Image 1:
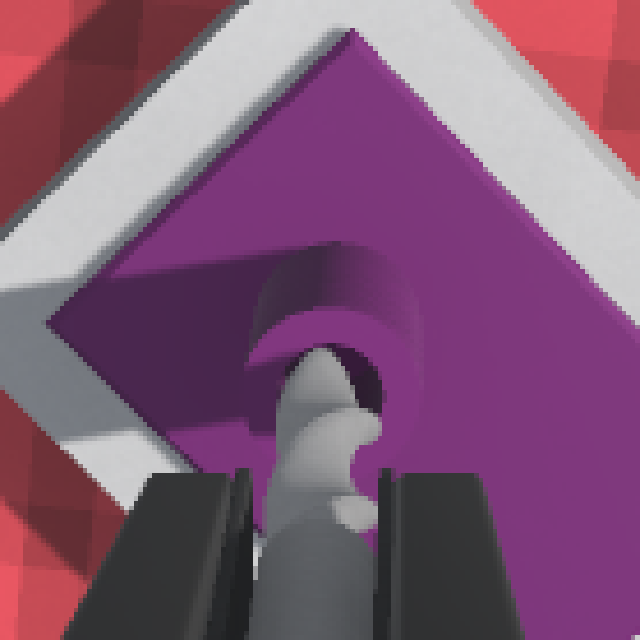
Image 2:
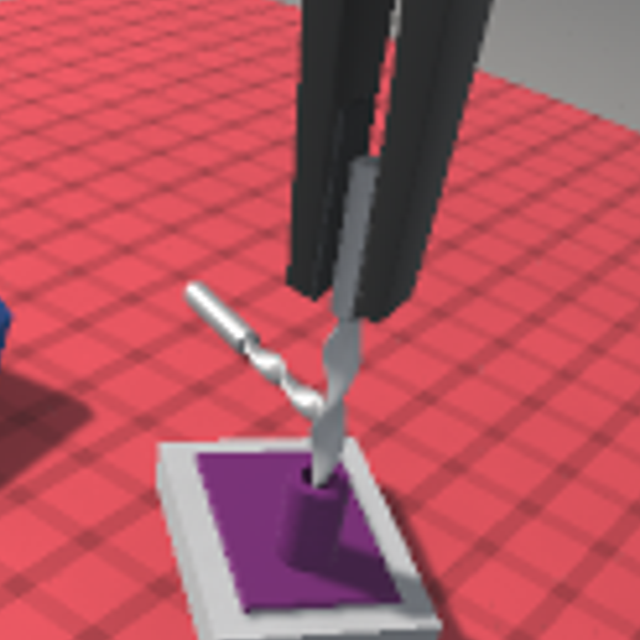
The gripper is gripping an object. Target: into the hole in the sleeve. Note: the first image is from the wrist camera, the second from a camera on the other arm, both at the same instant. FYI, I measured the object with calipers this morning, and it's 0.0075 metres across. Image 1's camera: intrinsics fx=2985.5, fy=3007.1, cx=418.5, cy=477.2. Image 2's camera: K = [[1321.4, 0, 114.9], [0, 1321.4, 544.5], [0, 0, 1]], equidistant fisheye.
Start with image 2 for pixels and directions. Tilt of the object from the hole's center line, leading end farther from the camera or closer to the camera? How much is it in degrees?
0 degrees
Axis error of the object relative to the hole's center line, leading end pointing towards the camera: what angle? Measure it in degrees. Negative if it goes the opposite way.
0
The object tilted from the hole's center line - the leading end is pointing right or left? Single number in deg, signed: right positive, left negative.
0
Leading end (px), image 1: (330, 395)
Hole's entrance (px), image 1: (330, 395)
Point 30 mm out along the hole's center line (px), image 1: (317, 532)
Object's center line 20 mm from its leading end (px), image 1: (324, 482)
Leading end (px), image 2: (319, 476)
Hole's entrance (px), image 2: (319, 476)
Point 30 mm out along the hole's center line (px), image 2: (344, 349)
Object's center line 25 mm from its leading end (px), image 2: (339, 371)
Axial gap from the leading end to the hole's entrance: 0.2 mm
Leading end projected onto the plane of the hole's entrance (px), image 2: (319, 476)
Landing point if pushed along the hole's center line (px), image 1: (330, 395)
